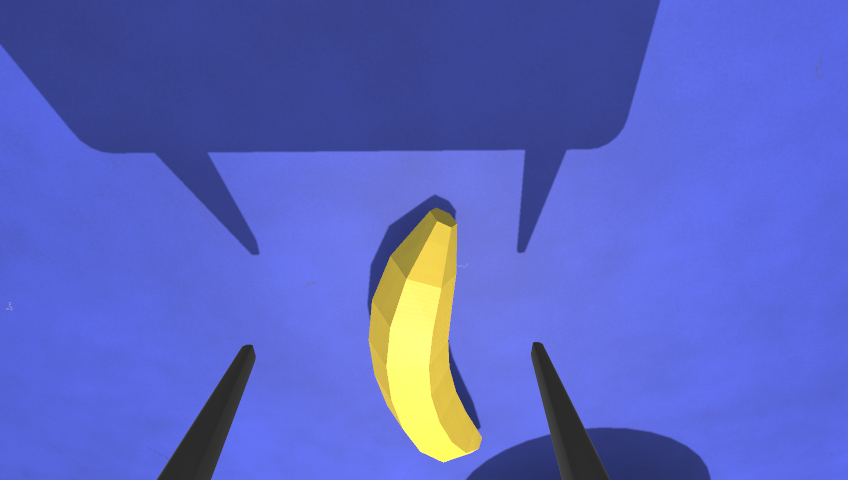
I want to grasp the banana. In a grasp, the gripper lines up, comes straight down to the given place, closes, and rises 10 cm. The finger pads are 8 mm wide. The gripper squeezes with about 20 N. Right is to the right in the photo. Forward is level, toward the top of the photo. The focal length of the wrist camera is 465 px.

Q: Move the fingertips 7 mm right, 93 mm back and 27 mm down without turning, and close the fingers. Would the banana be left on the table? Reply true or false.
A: true

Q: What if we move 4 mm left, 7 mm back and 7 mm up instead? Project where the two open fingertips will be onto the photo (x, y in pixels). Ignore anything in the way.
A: [238, 381] and [519, 379]

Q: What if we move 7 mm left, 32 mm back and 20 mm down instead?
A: [267, 370] and [492, 368]

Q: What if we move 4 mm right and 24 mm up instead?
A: [244, 414] and [564, 411]
